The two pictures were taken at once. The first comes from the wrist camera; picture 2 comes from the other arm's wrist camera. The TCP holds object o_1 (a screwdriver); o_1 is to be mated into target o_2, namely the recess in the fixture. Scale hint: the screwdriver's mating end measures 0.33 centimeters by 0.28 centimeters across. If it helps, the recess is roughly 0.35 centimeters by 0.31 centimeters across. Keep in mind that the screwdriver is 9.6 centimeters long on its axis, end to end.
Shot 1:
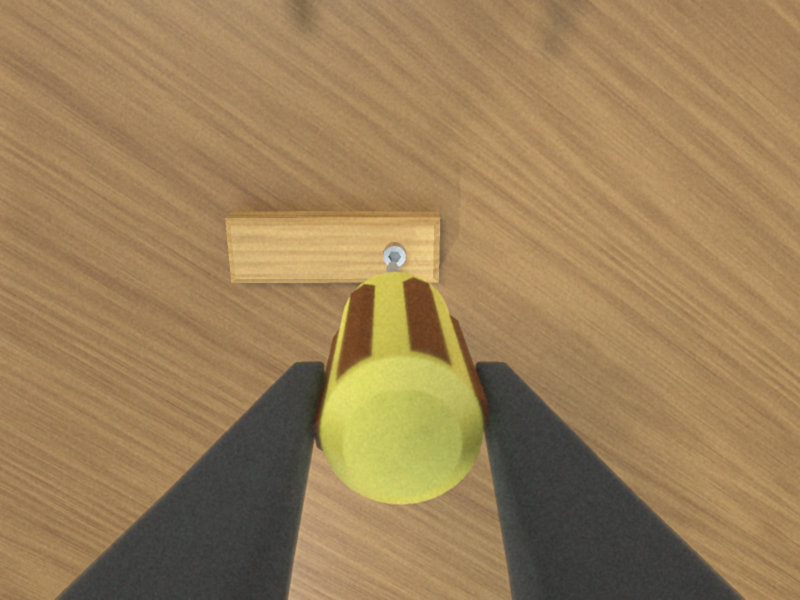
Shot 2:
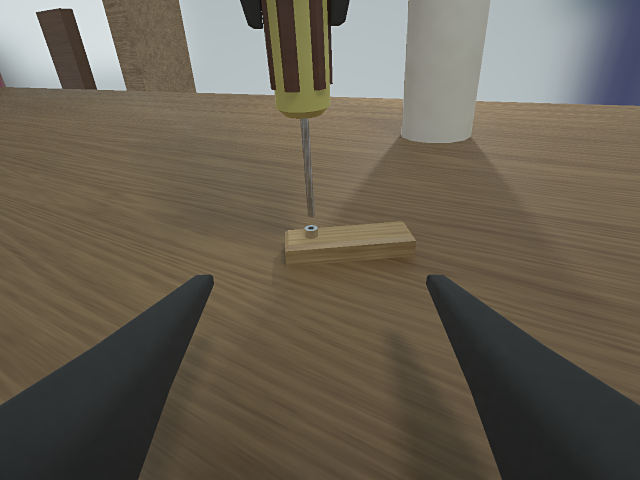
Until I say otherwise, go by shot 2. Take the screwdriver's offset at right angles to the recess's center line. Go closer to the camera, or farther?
Closer.
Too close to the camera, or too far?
Too far.
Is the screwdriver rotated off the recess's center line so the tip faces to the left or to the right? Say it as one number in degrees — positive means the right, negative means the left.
1
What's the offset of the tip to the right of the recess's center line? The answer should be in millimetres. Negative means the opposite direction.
0.5
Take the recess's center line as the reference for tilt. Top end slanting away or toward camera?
toward
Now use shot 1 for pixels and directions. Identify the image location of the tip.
[392, 267]
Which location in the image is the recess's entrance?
[394, 256]
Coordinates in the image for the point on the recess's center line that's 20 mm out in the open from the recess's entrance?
[394, 280]
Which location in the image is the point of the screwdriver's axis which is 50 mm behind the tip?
[396, 326]
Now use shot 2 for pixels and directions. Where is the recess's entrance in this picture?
[311, 228]
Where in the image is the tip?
[311, 216]
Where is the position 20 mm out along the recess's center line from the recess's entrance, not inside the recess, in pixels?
[308, 186]
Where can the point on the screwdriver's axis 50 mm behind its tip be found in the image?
[303, 101]
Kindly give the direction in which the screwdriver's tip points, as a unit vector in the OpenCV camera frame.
[0.05, 0.84, 0.54]
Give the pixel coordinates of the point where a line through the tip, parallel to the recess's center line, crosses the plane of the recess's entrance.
[312, 226]
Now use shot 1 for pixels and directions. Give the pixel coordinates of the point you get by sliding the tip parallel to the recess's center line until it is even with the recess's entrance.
[392, 261]
